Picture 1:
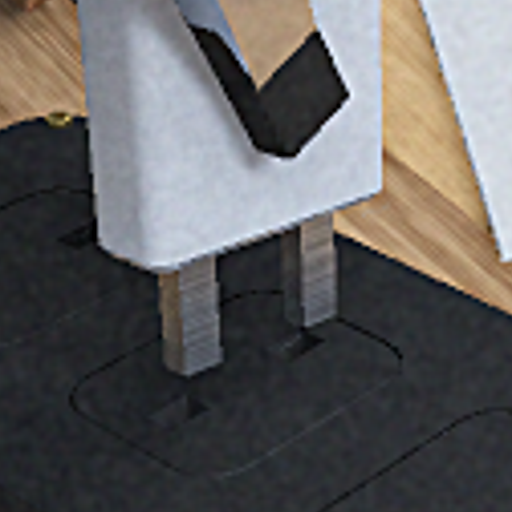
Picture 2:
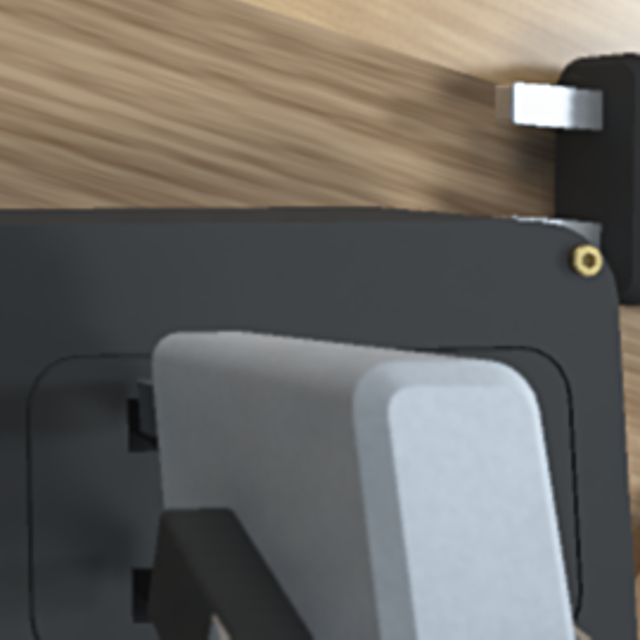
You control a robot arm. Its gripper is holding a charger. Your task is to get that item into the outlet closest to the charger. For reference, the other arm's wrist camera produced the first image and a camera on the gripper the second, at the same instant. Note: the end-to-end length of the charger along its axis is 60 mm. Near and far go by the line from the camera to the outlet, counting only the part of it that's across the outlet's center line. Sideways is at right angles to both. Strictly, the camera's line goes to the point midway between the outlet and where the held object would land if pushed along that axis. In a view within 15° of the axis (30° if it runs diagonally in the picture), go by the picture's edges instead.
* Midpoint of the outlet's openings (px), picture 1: (238, 378)
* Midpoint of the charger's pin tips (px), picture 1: (253, 343)
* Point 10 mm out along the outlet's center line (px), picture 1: (232, 318)
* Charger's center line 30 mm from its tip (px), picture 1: (242, 136)
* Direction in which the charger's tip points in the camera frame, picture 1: [-0.04, 0.86, 0.50]
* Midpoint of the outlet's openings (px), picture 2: (146, 509)
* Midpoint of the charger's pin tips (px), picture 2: (161, 494)
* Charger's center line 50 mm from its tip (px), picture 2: (405, 630)
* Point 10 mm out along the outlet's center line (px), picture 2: (185, 539)
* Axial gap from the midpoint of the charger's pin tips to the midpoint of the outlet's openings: 4.1 mm
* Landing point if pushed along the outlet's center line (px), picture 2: (146, 483)
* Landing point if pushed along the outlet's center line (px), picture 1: (256, 368)
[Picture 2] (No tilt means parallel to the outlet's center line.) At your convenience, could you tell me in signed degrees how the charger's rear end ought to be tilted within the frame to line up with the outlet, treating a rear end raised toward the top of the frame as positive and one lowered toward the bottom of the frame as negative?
-3°
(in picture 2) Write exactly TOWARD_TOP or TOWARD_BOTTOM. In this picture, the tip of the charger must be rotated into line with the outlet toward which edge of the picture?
TOWARD_TOP
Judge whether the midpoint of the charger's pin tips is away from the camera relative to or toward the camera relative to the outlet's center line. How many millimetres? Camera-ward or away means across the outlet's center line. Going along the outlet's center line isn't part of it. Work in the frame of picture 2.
Toward, 2.0 mm
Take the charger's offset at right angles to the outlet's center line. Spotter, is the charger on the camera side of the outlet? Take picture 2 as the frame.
Yes
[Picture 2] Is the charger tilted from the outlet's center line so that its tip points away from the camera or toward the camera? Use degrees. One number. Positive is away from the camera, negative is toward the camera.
9
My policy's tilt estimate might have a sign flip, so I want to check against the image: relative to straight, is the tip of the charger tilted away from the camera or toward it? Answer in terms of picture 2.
The tip is tilted away from the camera.
